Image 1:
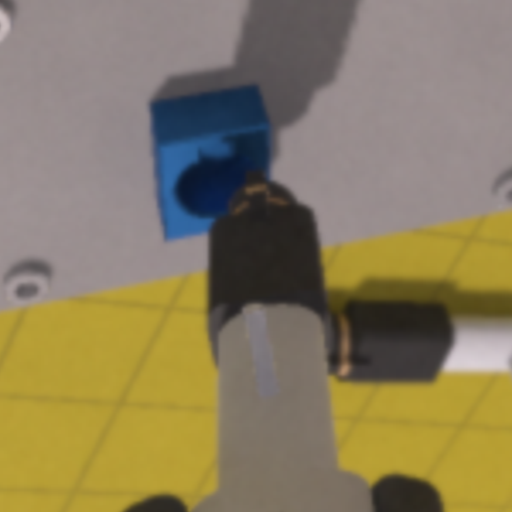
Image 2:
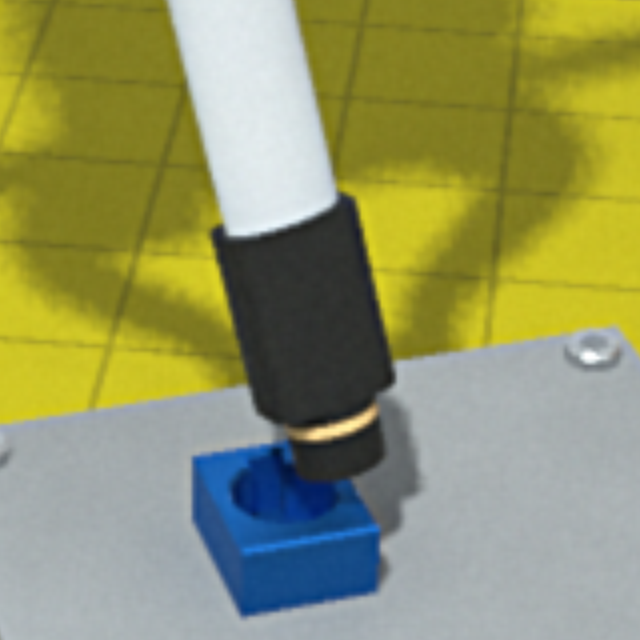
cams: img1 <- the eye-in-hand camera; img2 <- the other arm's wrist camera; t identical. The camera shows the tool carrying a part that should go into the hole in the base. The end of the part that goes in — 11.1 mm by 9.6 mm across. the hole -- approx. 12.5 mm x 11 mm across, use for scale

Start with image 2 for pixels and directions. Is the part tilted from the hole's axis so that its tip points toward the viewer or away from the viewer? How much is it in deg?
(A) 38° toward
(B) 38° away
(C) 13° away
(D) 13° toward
D
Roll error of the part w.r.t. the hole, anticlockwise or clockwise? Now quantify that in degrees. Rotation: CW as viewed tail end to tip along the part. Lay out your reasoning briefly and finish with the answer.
Across its tip, its midline runs from (302, 479) to (381, 448)
Matched to the hole, that would run from (301, 477) to (383, 449)
So it's rolled about 7° anticlockwise
Answer: anticlockwise, 7°
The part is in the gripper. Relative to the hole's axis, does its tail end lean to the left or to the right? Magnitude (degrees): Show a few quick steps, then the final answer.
Tip at (342, 463)
30 mm back along its center line: (272, 176)
If it were straight, that would be at (354, 195)
The difference has a component of 82.1 px to the left
At about 10.49 px/mm, that's 82.1 / 10.49 = 7.8 mm
Its tail end leans asin(7.8 / 30) = 15° that way, so its tip points to the right
Answer: left, 15°
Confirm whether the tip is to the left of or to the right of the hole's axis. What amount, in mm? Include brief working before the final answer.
Tip at (342, 463), hole at (284, 490)
Gap along the axis ≈ 3.7 mm
Pushed straight in, it lands at (340, 493)
Its miss has a component of 56.2 px to the right
Scale that way ≈ 9.66 px/mm
Offset = 56.2 / 9.66 = 5.8 mm
Answer: right, 5.8 mm
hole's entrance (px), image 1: (217, 185)
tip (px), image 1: (263, 211)
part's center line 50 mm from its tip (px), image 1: (278, 490)
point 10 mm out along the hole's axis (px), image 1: (232, 243)
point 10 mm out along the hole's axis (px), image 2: (286, 407)
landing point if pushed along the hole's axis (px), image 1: (257, 190)
